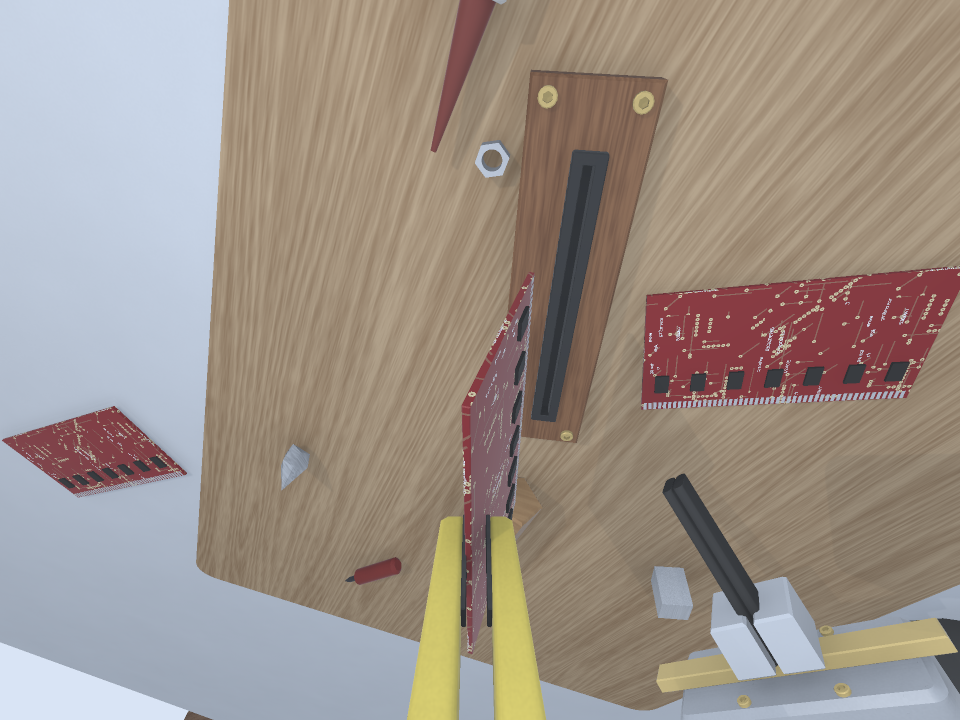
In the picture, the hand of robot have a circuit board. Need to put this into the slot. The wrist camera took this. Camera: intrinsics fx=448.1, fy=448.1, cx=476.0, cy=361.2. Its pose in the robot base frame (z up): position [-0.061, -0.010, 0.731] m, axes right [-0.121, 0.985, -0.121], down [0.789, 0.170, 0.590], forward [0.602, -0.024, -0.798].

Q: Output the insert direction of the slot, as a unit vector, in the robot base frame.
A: [0.00, 0.00, -1.00]
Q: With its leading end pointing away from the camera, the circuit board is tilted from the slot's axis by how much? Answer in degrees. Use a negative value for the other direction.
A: 1.2
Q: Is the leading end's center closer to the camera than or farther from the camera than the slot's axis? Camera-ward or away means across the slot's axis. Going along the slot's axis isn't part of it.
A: Farther
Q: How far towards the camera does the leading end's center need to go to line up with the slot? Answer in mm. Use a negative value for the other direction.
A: 17.6
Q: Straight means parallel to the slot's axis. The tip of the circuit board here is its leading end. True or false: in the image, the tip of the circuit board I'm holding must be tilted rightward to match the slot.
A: False
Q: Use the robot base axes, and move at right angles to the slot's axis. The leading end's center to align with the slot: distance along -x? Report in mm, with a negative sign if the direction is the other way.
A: 20.1
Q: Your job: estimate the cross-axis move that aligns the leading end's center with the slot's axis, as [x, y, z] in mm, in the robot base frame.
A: [-20.1, 10.3, 0.0]
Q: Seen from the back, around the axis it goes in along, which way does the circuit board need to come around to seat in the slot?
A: Clockwise
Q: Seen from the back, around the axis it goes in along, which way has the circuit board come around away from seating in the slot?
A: Counterclockwise
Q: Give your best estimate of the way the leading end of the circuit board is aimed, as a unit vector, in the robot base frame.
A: [-0.02, 0.18, -0.98]
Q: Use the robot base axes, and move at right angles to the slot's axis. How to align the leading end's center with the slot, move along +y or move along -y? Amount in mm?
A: +y, 10.3 mm
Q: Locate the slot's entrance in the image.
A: (562, 314)
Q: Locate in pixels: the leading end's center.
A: (520, 410)
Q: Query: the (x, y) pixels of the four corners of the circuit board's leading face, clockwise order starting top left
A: (528, 280), (534, 281), (515, 499), (511, 498)
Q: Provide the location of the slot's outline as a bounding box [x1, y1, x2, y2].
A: [540, 169, 594, 414]
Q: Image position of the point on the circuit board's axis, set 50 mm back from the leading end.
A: (476, 541)
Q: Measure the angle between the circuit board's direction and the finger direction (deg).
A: 17.2°
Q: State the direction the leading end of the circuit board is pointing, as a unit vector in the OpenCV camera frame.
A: [0.30, -0.56, 0.77]
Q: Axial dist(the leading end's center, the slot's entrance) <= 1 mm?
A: No
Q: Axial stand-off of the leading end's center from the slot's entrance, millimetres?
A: 32.9 mm
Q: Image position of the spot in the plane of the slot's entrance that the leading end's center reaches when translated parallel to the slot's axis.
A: (524, 353)
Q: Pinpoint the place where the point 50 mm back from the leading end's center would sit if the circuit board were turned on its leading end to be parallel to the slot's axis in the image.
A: (512, 549)
